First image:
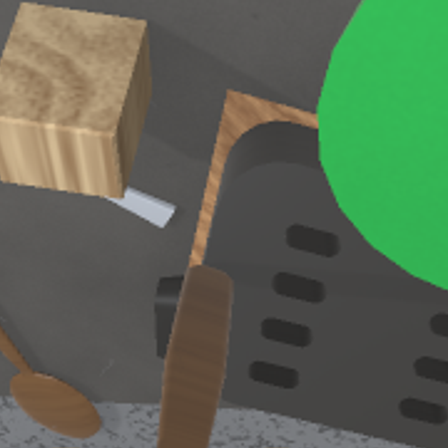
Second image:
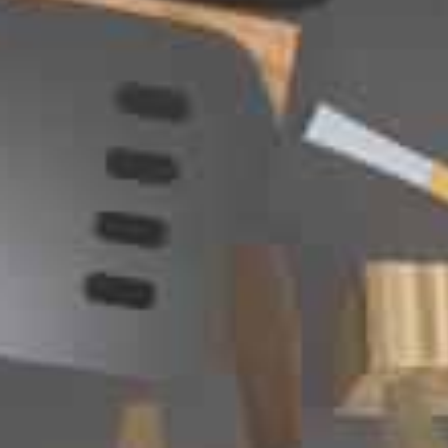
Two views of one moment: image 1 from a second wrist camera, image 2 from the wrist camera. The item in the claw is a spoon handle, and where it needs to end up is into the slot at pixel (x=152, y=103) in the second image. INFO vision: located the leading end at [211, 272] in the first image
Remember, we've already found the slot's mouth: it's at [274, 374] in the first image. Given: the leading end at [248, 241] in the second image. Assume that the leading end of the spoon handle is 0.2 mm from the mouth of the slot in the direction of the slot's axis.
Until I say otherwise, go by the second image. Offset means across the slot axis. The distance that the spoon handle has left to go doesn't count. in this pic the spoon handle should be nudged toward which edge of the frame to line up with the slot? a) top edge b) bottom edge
a
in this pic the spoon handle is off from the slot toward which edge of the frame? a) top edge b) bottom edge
b
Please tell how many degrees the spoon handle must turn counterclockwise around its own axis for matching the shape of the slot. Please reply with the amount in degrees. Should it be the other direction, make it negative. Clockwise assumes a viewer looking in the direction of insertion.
4.0
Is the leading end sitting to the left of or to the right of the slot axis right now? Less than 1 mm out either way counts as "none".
Right
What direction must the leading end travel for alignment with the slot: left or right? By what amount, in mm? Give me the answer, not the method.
Left, 12.8 mm
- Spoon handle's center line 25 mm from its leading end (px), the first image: [202, 321]
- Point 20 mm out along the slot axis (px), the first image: [274, 420]
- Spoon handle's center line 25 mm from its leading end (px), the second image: [254, 287]
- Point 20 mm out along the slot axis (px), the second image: [148, 126]
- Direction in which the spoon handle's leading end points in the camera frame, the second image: [-0.10, -0.23, 0.97]
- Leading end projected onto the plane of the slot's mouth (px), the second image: [248, 241]
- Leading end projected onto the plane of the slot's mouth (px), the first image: [211, 271]
